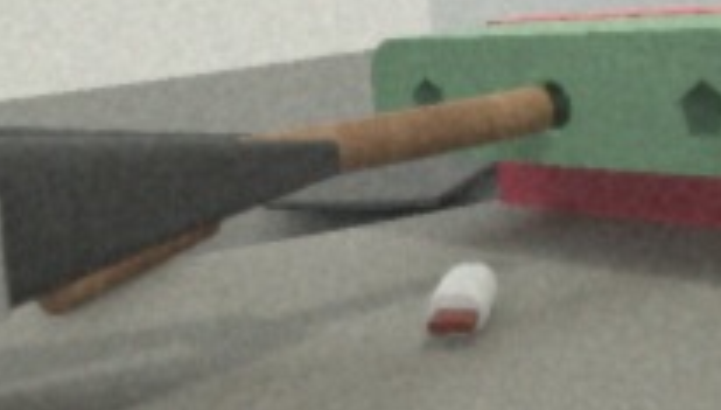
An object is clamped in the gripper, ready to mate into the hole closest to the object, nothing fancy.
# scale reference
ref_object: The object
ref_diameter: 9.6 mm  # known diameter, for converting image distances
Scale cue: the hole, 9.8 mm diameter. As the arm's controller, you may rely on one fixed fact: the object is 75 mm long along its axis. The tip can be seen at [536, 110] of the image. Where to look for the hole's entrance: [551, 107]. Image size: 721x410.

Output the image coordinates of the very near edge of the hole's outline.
[567, 104]
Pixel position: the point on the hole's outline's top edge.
[546, 84]
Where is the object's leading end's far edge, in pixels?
[521, 113]
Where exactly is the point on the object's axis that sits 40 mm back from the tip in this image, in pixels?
[380, 140]
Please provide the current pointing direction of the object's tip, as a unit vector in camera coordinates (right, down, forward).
[0.80, -0.04, 0.60]
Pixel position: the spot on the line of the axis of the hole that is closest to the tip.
[536, 110]
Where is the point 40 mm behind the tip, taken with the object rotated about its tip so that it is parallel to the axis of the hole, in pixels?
[380, 140]
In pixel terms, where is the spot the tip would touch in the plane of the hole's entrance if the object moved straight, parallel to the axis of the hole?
[551, 107]
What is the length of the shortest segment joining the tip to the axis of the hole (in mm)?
0.1 mm
